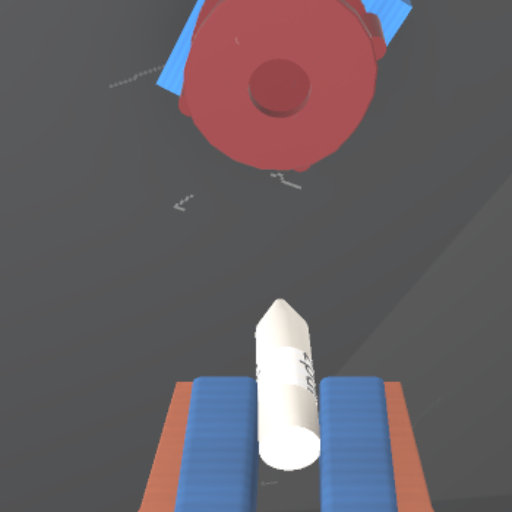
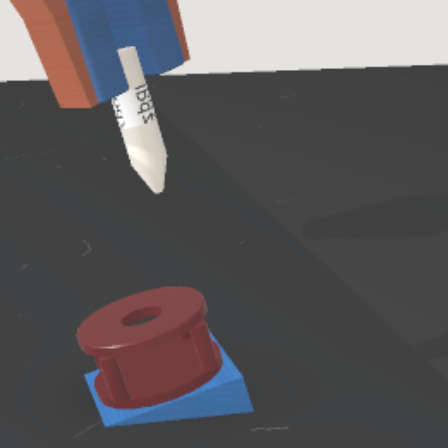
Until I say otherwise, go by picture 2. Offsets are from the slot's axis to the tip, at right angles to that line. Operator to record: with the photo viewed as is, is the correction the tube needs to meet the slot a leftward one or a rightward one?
Leftward
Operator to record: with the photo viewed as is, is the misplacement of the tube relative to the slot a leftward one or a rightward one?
Rightward
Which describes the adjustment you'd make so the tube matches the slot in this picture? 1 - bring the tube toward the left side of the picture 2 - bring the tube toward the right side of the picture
1
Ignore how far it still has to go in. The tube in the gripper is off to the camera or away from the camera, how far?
To the camera, 20.3 mm.
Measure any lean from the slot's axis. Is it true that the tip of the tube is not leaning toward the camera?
No
